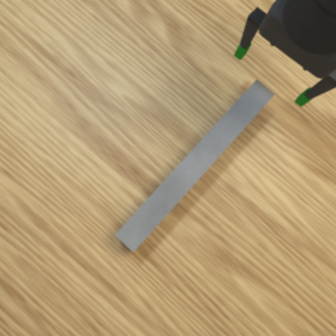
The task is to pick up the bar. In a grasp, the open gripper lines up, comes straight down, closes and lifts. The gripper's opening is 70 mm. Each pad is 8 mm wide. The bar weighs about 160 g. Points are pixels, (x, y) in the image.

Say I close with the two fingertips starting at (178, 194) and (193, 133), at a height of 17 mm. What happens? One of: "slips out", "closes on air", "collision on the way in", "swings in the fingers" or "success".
collision on the way in
